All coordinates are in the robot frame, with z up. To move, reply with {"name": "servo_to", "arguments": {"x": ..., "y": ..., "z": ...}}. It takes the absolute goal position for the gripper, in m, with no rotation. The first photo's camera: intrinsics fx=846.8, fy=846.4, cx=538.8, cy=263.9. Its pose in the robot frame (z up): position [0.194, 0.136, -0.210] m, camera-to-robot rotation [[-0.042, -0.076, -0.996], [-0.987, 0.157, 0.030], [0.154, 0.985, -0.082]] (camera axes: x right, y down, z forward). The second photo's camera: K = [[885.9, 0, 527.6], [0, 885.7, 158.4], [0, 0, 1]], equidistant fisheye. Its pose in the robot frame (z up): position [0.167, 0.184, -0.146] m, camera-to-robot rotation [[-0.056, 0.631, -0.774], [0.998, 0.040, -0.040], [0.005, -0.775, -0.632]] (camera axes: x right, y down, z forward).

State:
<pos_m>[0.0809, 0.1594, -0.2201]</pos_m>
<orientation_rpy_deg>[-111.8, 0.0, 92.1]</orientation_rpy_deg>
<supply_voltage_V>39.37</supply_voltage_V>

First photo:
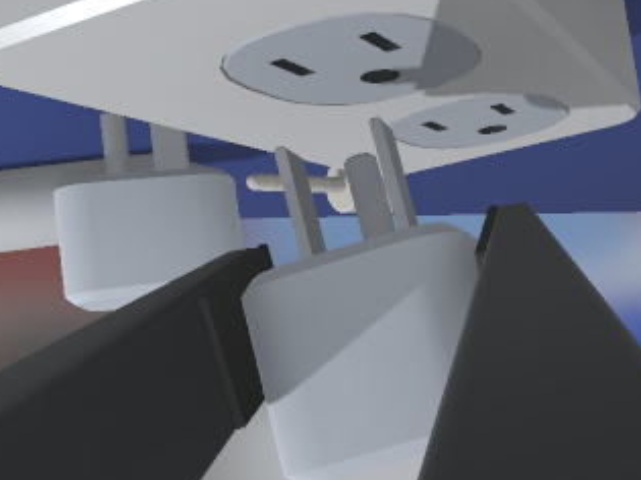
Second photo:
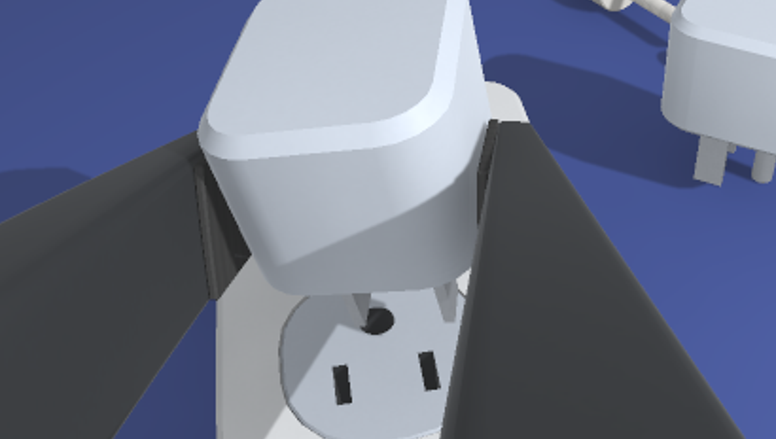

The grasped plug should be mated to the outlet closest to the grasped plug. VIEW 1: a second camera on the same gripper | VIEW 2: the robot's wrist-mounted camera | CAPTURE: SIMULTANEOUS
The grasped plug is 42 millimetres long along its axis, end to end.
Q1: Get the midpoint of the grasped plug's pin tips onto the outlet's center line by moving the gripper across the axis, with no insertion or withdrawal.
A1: {"name": "servo_to", "arguments": {"x": 0.0871, "y": 0.1550, "z": -0.2201}}

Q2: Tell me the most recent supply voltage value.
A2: 39.37 V

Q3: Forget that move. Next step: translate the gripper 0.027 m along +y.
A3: {"name": "servo_to", "arguments": {"x": 0.0809, "y": 0.1864, "z": -0.2201}}
